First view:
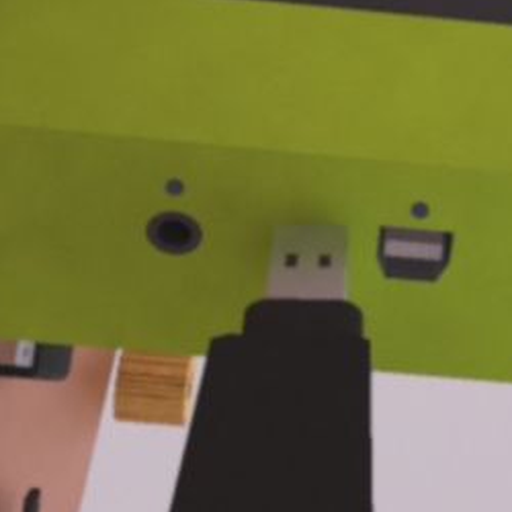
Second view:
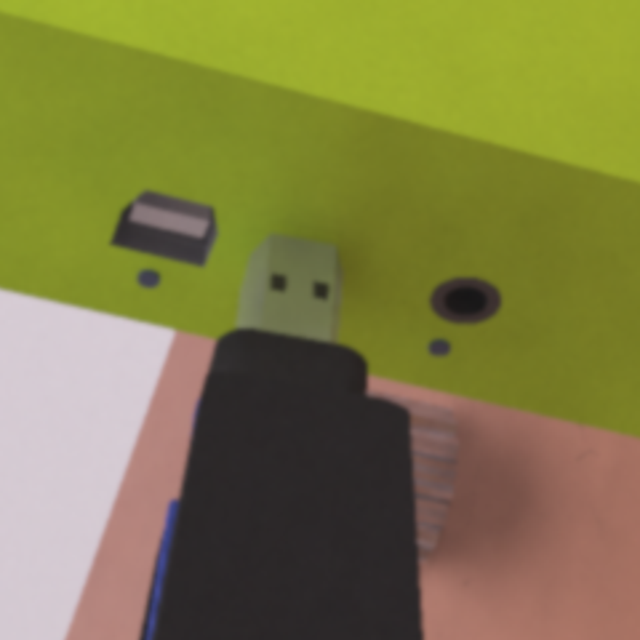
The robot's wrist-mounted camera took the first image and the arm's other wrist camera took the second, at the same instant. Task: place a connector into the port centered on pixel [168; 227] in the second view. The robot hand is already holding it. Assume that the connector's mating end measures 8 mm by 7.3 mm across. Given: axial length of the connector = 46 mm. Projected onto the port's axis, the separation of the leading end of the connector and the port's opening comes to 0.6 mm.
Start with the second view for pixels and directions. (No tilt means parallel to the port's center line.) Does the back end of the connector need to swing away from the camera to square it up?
Yes

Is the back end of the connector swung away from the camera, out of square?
No

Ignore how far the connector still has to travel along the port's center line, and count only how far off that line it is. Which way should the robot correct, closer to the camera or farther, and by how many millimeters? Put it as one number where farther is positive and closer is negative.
-2.5 mm

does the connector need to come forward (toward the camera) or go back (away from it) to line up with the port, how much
forward, 2.5 mm

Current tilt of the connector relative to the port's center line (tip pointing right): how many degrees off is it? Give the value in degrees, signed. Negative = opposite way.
0
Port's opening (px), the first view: x=413, y=254
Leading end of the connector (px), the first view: x=312, y=246
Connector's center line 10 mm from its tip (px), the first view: x=306, y=315
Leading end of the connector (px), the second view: x=295, y=267
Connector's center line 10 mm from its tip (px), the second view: x=286, y=357
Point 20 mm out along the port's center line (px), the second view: x=133, y=428
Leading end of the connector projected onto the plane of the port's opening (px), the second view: x=295, y=262
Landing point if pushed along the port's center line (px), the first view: x=313, y=243
